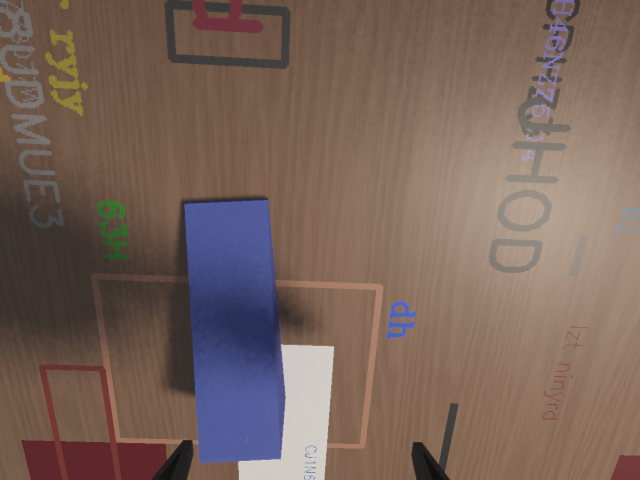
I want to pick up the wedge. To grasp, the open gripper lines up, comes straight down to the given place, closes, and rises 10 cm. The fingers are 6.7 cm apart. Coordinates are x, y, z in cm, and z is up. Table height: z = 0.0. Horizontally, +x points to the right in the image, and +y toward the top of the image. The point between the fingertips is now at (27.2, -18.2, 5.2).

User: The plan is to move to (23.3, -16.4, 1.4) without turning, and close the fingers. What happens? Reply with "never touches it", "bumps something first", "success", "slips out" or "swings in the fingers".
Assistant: success

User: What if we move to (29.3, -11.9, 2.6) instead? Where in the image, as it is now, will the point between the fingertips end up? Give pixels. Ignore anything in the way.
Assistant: (367, 224)

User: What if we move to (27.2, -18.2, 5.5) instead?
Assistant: (303, 457)

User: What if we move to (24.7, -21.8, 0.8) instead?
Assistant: (247, 430)

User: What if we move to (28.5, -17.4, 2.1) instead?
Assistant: (339, 362)

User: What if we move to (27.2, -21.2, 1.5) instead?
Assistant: (305, 434)

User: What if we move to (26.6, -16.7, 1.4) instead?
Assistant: (287, 337)
